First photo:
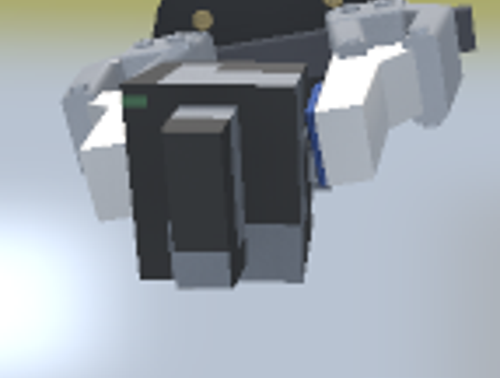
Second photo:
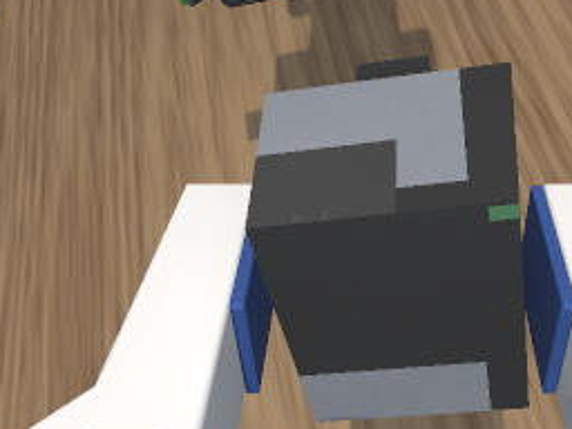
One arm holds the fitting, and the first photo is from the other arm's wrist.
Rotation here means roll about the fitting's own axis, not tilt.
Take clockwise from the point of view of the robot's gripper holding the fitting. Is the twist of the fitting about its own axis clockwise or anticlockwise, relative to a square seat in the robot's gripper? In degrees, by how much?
anticlockwise, 9°

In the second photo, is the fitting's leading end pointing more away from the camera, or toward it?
away

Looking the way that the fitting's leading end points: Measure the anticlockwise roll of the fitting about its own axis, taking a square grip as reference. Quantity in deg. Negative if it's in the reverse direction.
9

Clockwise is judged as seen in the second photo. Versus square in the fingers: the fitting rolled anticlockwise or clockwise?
anticlockwise

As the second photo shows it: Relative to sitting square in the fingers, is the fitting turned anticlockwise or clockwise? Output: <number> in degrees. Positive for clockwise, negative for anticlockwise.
-9
